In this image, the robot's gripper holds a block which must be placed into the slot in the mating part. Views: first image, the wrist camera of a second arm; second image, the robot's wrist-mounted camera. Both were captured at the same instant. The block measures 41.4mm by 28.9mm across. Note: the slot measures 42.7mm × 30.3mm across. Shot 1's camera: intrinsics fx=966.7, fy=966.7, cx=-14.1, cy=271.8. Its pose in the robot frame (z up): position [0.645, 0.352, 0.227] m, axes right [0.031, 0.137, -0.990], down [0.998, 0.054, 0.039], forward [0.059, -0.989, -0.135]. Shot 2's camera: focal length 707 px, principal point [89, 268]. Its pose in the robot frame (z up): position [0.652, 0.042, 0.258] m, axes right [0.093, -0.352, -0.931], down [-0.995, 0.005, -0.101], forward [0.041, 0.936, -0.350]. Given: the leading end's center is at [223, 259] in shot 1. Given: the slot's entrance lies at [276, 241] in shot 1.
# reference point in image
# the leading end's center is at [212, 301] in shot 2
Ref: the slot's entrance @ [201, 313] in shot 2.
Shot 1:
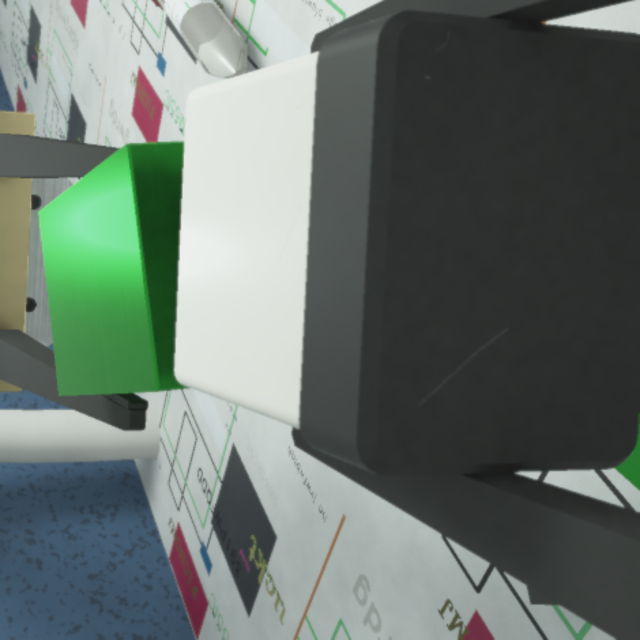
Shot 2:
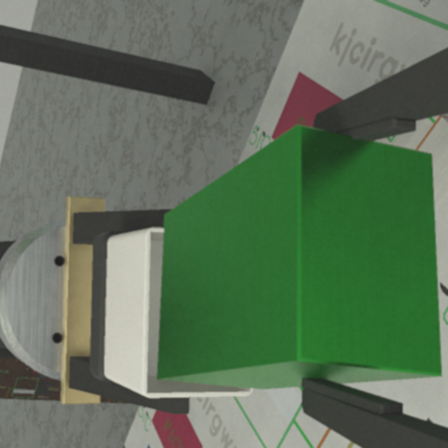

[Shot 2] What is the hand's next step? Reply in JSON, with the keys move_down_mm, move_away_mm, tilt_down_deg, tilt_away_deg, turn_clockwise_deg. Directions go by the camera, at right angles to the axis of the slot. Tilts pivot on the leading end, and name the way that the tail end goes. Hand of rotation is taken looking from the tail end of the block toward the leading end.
{"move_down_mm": 3.2, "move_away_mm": 2.7, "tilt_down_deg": 11, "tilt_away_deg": -2, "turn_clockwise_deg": -6}

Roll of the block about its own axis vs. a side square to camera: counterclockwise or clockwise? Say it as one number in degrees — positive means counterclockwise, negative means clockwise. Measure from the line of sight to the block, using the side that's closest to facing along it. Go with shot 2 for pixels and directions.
-23

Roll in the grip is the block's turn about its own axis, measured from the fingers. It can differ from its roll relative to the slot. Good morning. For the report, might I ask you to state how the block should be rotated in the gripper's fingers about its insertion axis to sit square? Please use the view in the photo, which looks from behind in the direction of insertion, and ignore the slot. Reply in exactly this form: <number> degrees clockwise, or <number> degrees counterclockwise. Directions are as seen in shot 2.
6 degrees counterclockwise

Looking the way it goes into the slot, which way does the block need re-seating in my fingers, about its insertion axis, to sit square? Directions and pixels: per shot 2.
Counterclockwise
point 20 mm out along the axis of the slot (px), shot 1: [216, 238]
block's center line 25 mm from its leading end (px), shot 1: [167, 278]
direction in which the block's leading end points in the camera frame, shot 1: [0.20, -0.14, -0.97]
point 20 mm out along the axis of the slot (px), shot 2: [235, 316]
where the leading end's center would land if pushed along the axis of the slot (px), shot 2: [193, 300]
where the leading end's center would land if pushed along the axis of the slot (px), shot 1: [261, 262]

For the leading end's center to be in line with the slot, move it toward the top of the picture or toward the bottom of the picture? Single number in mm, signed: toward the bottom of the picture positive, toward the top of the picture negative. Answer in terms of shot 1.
-3

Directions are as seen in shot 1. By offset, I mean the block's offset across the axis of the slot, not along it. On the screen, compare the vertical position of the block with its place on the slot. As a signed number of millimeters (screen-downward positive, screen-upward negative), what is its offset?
+3 mm
